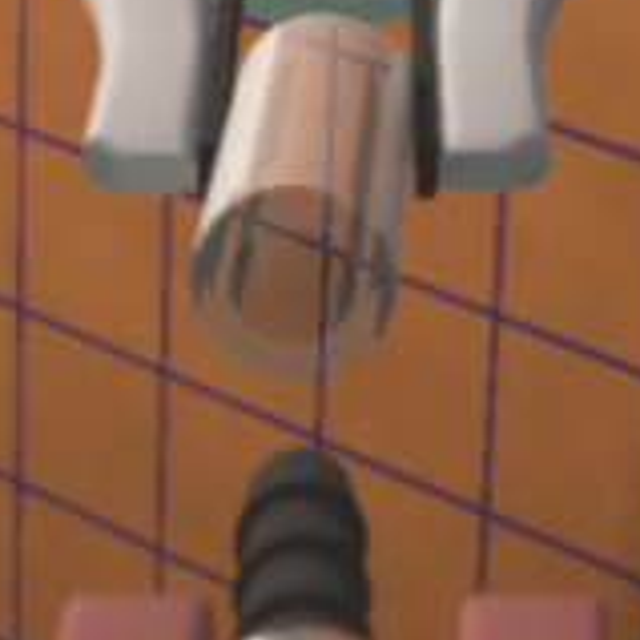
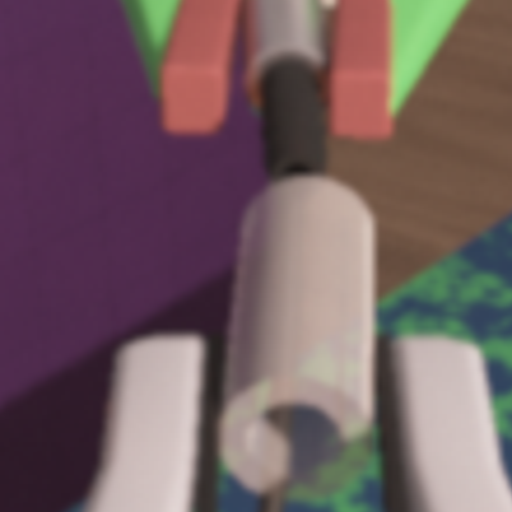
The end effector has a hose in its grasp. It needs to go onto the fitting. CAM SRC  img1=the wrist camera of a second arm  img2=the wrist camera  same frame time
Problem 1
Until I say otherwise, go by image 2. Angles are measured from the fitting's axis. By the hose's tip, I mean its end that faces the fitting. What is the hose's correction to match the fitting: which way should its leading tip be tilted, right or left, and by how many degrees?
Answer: Left, 4.5 degrees
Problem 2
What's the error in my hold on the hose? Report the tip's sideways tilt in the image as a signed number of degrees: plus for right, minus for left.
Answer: 4.5°
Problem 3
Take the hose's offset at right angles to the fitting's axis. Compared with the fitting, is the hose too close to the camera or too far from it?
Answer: Too close
